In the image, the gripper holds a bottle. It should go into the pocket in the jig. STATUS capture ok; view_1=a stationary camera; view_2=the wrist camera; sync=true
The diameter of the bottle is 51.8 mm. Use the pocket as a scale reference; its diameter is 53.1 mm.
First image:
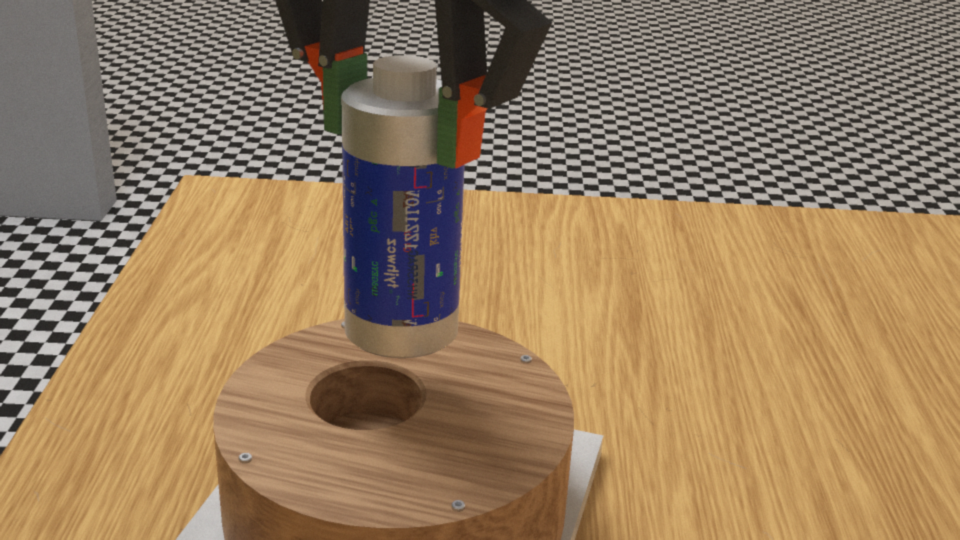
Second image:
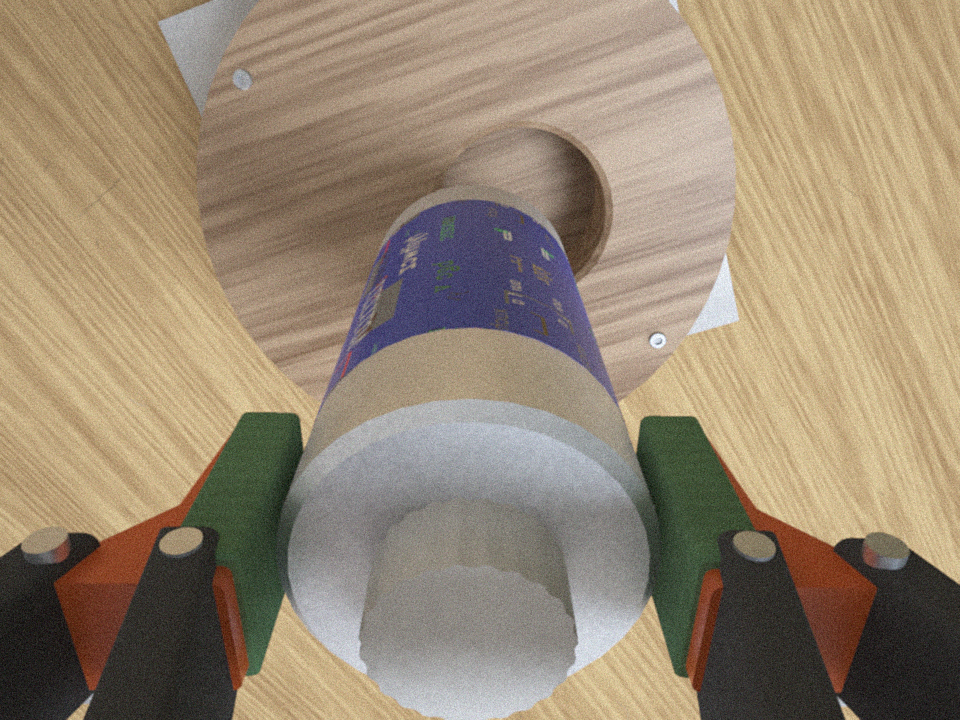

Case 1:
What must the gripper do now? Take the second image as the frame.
Tilt the bottle's tail end 2 deg up in the image, pivoting on its leading end. Shift the bottle 14 mm right and 8 mm up in the image. Then push it straight in.

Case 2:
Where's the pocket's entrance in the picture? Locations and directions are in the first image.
(366,393)

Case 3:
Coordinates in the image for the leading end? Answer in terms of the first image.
(401,331)

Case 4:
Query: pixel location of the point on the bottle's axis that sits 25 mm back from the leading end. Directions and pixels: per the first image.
(402,282)

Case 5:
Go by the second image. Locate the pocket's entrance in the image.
(520,216)

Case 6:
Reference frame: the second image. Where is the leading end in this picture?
(472,278)

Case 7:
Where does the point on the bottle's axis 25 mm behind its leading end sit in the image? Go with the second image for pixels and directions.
(471,314)

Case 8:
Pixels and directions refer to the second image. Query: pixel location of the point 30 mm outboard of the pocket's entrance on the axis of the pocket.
(524,242)

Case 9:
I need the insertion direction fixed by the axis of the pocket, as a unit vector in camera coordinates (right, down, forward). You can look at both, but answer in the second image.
[0.02, -0.42, 0.91]

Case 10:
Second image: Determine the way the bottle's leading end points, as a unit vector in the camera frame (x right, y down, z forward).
[-0.01, -0.45, 0.89]

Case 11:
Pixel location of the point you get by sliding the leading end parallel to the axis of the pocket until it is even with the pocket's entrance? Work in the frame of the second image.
(475,243)

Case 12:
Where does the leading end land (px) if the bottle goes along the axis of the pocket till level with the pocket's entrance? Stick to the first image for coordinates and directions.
(400,395)
